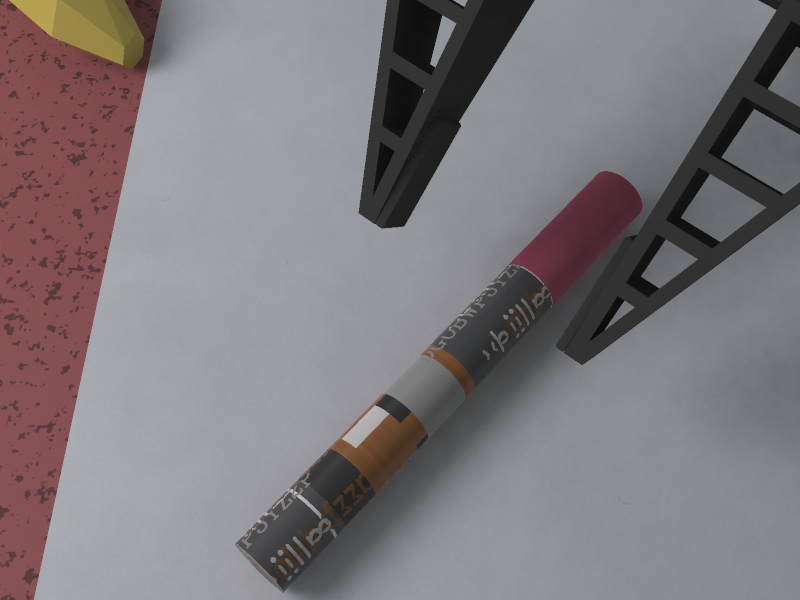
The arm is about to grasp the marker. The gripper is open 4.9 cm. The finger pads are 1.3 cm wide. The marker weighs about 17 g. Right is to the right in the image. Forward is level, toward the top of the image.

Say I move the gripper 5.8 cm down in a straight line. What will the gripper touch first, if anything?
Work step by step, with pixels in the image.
Path of the gripper's tip: [475, 284] to [459, 379]
Height above the table: 3.6 cm to -2.2 cm
After 3.1 cm, a finger hits the table at [557, 394].
Answer: The table
